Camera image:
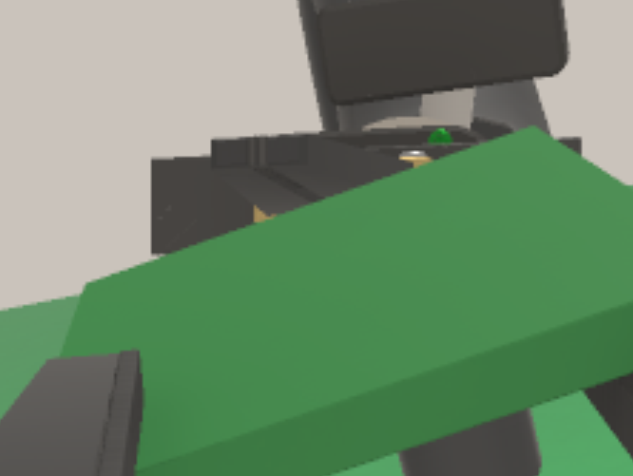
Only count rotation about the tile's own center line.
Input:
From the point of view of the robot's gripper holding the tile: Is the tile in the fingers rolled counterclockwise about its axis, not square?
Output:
yes

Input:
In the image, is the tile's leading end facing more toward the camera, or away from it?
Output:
away

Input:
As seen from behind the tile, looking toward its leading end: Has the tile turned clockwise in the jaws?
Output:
no
